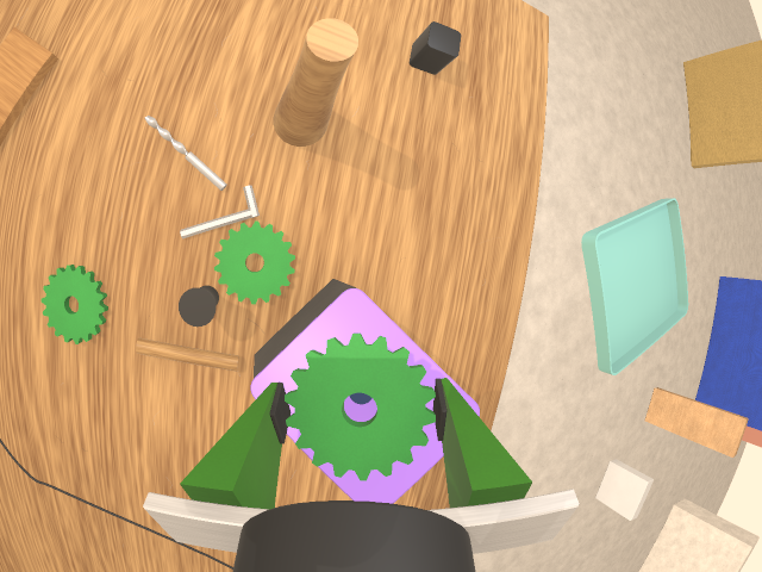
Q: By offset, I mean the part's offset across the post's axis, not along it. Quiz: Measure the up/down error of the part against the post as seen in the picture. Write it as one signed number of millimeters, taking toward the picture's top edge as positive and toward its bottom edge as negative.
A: -5 mm
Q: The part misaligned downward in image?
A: Yes
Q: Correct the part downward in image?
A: No
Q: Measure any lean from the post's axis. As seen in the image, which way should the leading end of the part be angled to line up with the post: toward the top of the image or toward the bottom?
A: bottom
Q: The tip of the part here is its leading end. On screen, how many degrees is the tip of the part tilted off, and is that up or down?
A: 8°, up
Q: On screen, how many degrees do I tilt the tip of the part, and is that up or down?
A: 8°, down
